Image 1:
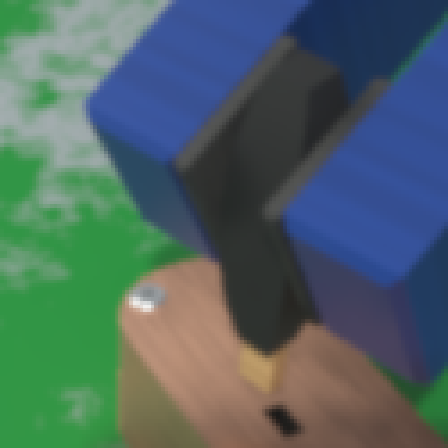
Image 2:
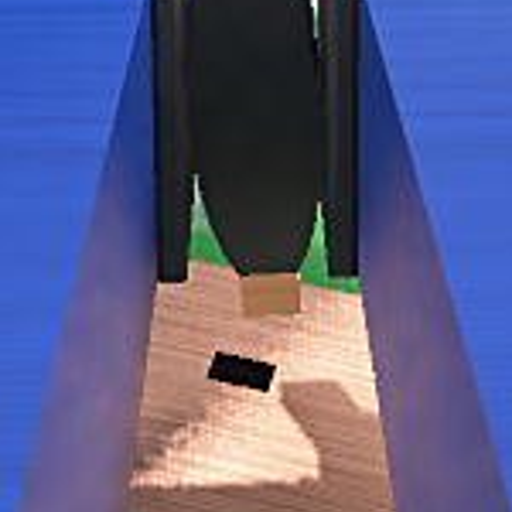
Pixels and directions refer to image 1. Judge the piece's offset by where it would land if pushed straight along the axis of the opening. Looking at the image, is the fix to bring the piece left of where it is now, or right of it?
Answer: The fix is to bring it right.
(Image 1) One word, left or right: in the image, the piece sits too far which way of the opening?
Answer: left
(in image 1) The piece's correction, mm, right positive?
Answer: 3.3 mm
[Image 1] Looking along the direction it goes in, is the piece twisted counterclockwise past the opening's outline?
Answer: Yes.
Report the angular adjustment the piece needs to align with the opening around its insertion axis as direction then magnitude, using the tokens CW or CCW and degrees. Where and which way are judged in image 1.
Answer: CW 17
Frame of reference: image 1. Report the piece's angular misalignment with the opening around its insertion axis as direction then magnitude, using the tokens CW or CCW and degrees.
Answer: CCW 17
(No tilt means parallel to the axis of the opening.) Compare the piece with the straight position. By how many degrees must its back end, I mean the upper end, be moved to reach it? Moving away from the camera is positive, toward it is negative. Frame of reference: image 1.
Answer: +3°
